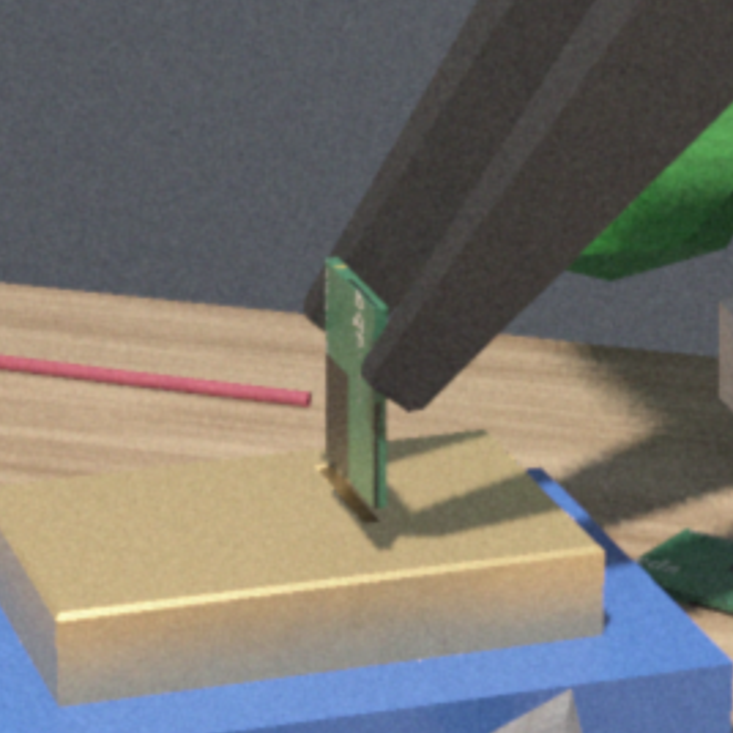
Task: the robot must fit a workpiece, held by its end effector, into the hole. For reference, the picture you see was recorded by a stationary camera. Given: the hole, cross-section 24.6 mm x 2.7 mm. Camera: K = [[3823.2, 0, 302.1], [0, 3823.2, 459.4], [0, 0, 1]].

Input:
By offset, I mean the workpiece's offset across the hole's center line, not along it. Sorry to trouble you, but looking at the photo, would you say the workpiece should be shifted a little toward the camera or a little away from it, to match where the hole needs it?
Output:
away
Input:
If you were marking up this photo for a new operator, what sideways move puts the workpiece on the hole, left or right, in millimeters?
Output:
Left, 1 mm
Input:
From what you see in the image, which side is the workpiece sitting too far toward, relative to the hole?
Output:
The right
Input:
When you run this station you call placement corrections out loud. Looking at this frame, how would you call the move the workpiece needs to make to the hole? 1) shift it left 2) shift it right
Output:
1
